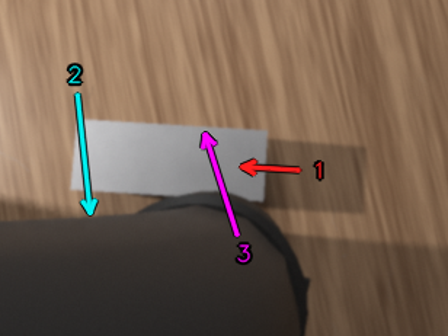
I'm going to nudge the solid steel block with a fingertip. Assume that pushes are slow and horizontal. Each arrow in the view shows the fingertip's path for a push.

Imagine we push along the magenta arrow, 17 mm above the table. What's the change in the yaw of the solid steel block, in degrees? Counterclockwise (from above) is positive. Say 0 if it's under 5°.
45

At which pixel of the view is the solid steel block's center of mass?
(176, 161)

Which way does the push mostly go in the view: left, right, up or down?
up

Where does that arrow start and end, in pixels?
From (237, 234) to (205, 134)
